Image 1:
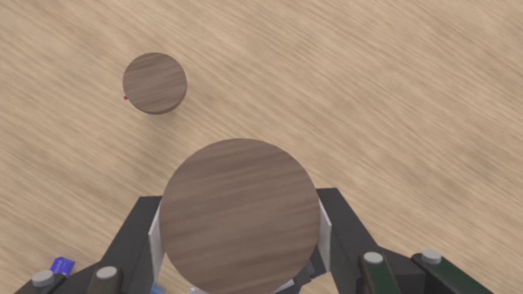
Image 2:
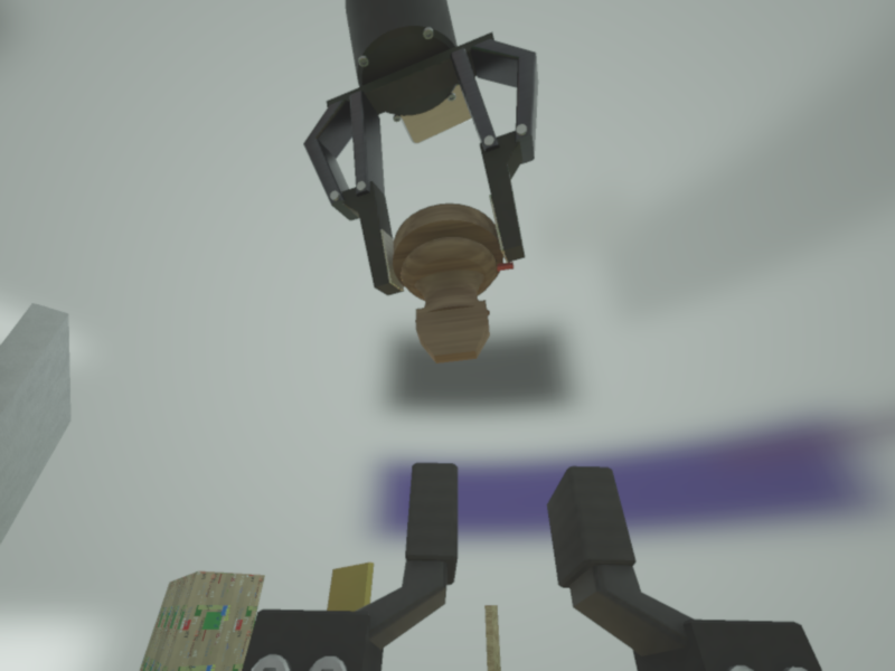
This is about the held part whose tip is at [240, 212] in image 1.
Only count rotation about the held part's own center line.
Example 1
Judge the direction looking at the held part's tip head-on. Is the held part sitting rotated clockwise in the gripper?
yes

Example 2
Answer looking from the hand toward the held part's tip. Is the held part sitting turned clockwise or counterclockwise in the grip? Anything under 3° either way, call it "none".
counterclockwise

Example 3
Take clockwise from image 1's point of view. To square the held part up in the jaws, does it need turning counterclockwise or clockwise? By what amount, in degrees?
11° clockwise

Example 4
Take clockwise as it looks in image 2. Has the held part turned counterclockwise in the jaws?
no
